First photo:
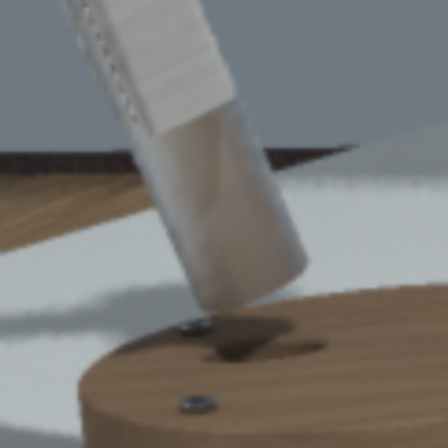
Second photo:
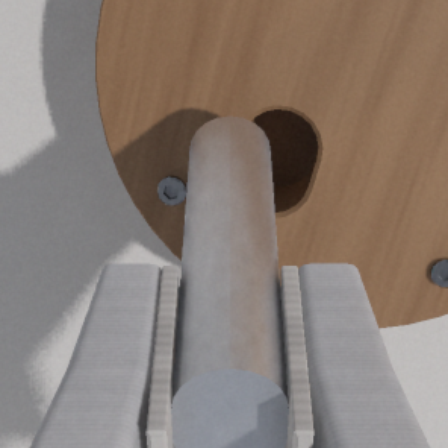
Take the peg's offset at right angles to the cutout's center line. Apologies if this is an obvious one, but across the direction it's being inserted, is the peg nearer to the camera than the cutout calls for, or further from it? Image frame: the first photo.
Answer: further
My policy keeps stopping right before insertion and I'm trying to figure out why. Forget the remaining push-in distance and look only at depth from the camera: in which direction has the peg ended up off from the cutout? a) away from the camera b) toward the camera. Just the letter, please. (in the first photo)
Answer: a
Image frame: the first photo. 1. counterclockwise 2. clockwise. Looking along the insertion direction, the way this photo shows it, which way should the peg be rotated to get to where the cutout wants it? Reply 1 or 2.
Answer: 2
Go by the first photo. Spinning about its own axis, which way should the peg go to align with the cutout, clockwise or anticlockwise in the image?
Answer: It should go clockwise.
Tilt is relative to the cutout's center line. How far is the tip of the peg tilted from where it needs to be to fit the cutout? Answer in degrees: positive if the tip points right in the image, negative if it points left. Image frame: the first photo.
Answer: +15.9°
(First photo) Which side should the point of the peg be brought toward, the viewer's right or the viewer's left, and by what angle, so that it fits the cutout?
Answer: The viewer's left, 15.9°
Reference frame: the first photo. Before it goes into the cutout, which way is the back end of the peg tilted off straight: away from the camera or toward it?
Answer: The back end is tilted 12.7° toward the camera.
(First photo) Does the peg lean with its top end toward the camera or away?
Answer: toward
